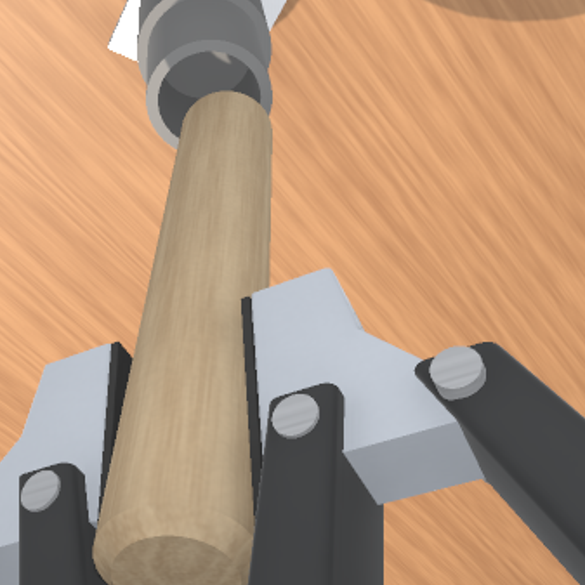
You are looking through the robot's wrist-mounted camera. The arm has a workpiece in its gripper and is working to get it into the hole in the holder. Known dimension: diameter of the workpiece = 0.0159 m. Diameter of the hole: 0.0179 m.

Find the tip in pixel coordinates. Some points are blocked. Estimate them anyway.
(227, 129)

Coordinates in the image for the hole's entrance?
(209, 100)

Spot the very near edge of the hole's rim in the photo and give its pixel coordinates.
(203, 51)

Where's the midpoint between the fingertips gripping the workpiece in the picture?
(197, 344)

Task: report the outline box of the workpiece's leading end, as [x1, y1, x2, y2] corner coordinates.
[194, 97, 260, 159]

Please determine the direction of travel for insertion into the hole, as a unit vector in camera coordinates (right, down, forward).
[-0.02, -0.60, 0.80]

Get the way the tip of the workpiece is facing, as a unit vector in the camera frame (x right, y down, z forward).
[0.09, -0.57, 0.81]

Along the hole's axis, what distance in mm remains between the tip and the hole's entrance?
0.8 mm

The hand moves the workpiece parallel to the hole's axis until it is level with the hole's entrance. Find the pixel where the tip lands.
(227, 126)

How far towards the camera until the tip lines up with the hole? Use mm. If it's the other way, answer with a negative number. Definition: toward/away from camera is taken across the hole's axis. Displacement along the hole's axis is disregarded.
+5.4

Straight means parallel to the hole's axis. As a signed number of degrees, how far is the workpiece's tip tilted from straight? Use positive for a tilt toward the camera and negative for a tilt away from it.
-2°

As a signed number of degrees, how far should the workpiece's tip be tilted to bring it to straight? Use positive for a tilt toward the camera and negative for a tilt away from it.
+2°

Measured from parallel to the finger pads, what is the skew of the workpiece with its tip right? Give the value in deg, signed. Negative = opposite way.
0
